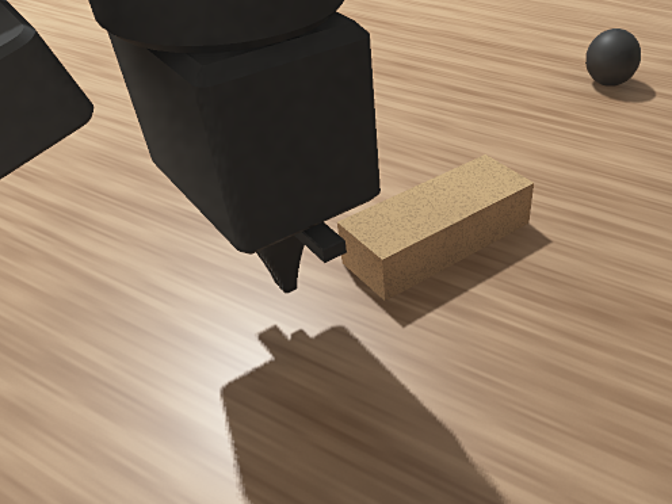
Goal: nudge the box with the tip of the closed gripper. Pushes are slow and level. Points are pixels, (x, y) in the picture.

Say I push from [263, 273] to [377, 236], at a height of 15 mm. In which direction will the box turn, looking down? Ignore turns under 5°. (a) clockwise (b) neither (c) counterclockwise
b
